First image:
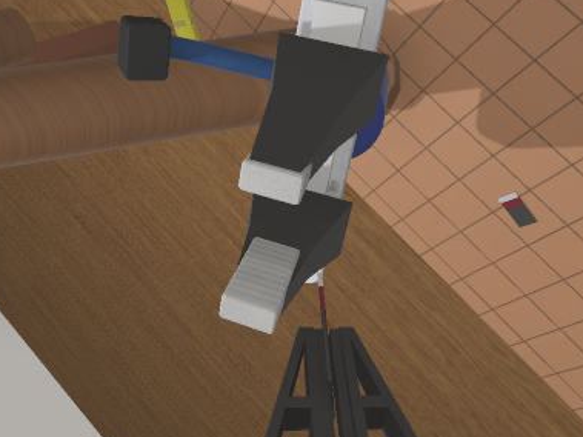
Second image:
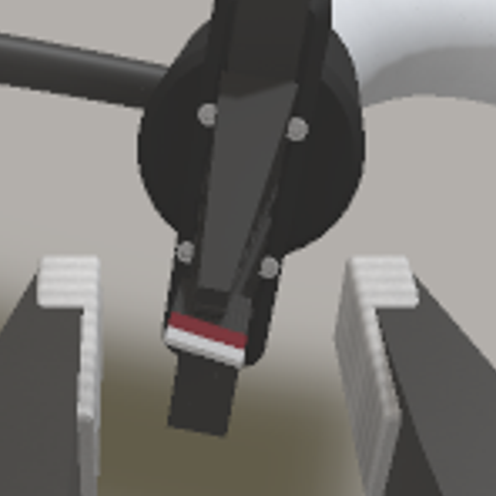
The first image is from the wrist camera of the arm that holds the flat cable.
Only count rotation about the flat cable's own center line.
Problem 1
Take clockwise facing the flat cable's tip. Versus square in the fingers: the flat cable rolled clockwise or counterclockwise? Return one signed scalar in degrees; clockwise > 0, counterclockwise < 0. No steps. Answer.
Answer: 8
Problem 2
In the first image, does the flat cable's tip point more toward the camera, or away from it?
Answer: Away
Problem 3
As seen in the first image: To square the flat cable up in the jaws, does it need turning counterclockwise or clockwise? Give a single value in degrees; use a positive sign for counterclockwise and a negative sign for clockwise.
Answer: -8
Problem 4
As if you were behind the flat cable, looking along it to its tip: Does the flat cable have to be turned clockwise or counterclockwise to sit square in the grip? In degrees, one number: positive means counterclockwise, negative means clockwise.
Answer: -8
